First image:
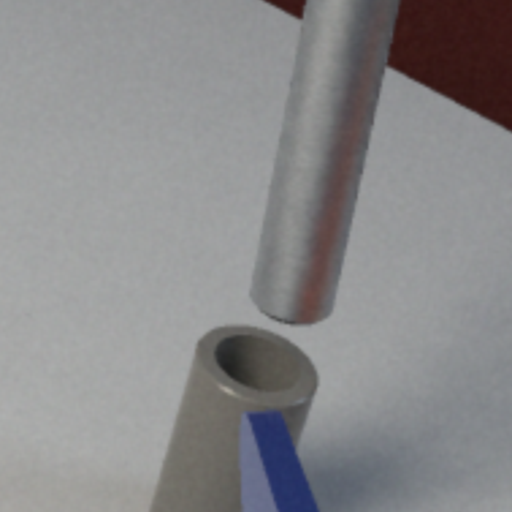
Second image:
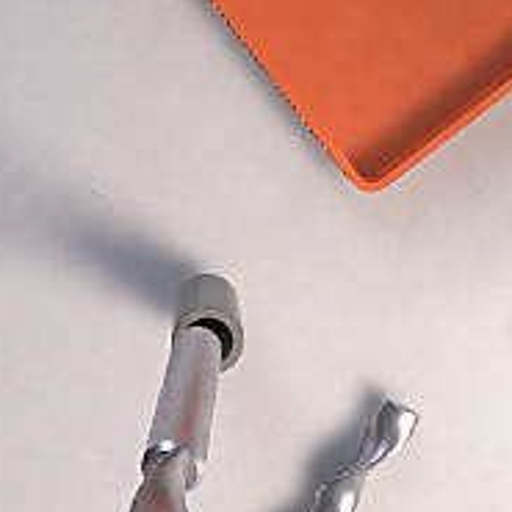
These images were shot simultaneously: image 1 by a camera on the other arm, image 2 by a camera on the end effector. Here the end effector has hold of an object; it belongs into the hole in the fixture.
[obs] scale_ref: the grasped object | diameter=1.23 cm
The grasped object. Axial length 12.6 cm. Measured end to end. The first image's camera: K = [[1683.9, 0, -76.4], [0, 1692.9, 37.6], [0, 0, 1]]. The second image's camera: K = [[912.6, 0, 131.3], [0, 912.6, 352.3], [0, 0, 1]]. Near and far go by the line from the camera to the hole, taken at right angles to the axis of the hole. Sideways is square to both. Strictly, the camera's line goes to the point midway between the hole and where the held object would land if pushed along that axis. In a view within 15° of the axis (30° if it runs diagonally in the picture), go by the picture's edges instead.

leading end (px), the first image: (289, 308)
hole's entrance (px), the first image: (257, 362)
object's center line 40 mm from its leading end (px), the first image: (340, 58)
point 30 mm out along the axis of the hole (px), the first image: (309, 196)
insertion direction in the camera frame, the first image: [-0.15, 0.87, 0.47]
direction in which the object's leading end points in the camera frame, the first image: [-0.10, 0.93, 0.36]
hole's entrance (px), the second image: (207, 341)
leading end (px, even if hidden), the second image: (197, 347)
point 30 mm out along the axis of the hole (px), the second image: (208, 383)
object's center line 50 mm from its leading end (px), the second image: (175, 453)
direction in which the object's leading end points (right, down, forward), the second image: [0.15, -0.42, 0.89]
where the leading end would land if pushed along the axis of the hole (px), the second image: (197, 335)
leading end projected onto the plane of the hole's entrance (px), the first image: (273, 358)
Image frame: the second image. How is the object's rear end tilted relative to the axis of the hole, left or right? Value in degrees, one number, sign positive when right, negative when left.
-5
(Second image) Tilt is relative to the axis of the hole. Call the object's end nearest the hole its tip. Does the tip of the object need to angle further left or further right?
Further left
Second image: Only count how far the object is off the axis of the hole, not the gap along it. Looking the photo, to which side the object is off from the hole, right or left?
Left
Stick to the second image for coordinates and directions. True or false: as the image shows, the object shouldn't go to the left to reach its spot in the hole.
True
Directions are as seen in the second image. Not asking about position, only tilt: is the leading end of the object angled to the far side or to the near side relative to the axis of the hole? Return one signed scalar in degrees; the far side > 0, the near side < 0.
-6
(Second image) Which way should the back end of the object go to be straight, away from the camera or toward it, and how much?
Toward the camera, 6 degrees.
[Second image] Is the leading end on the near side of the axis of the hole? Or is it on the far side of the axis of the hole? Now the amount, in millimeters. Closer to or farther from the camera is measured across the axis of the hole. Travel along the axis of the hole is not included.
near side, 1.6 mm
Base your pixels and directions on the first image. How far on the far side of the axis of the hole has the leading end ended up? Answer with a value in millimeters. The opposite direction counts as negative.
2.3
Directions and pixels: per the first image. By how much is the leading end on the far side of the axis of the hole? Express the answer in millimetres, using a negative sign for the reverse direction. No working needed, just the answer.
2.3
